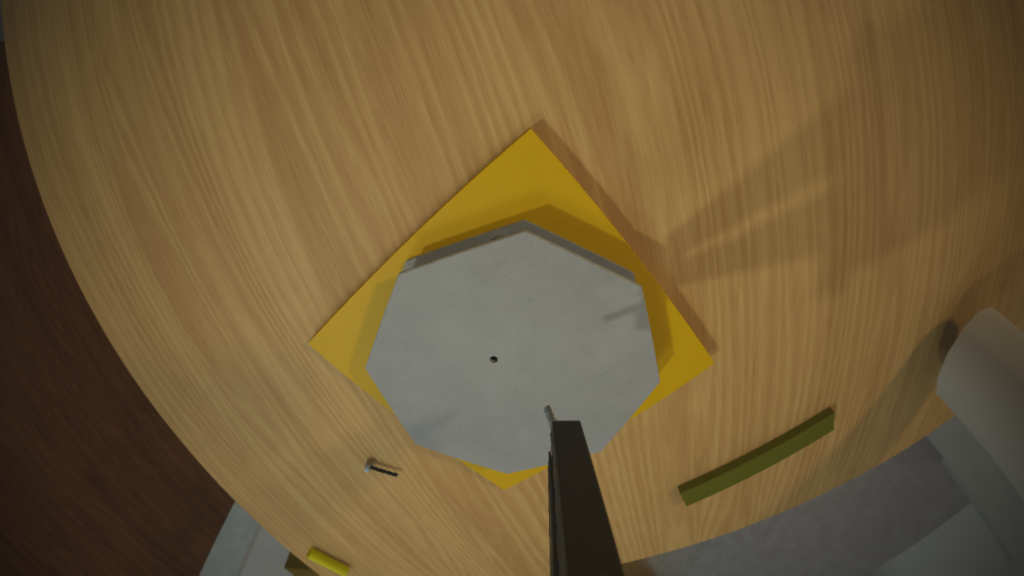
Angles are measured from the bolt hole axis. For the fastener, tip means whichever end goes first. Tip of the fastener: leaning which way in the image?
Left
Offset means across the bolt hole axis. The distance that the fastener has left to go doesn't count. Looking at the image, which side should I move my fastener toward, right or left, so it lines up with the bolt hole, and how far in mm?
Left, 18.5 mm
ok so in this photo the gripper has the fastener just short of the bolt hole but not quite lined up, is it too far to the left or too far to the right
too far to the right
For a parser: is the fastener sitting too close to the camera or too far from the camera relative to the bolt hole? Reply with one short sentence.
It is too close to the camera.
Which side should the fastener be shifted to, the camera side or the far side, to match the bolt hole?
The far side, 5.3 mm.
